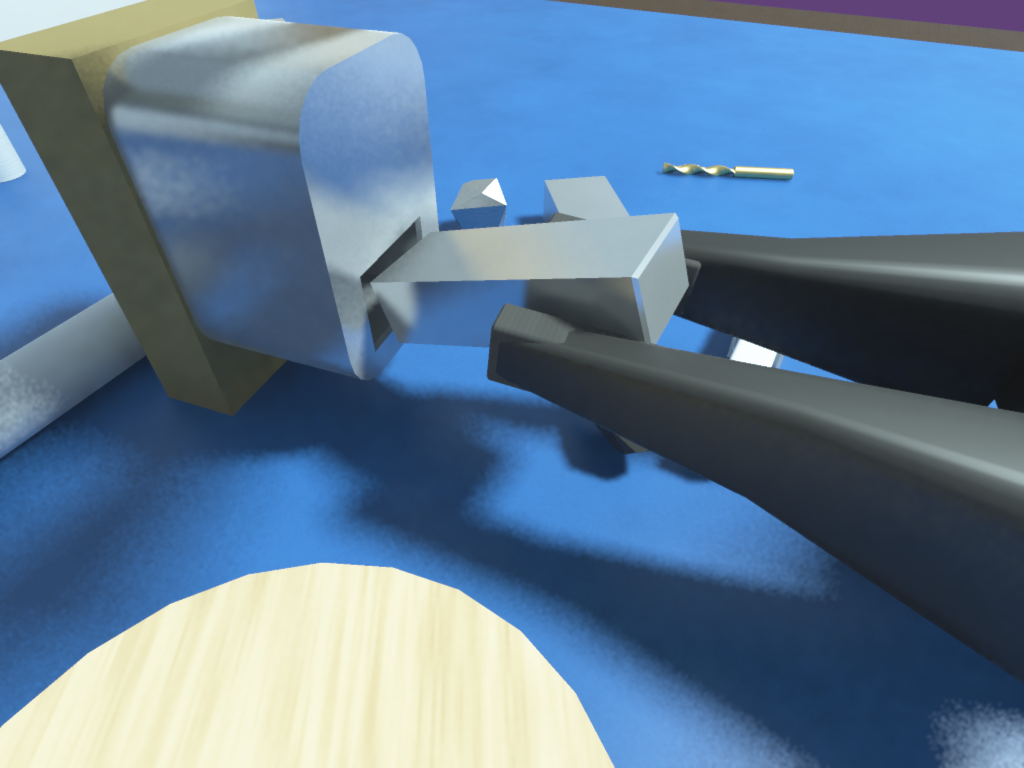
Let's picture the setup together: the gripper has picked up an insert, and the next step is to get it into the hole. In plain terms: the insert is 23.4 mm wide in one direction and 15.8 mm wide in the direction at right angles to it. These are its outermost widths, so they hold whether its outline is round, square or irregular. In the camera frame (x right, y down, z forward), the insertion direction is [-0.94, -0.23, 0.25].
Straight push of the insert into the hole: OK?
Not yet. Swing the insert's tail end 10 degrees toward the bottom of the picture and 18 degrees away from the viewer, pivoting on its tip. Then slide it straight in.
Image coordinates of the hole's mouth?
(398, 282)
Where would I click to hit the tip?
(412, 286)
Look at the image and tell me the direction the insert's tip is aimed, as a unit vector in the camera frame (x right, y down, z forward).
[-0.83, -0.07, 0.55]
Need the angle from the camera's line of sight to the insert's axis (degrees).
47
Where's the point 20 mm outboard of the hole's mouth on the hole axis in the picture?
(476, 299)
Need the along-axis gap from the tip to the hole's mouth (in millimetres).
4
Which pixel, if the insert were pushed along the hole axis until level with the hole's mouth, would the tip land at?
(397, 283)
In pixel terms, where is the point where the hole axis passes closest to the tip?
(412, 285)
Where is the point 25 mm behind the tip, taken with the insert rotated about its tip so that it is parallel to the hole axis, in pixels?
(512, 307)
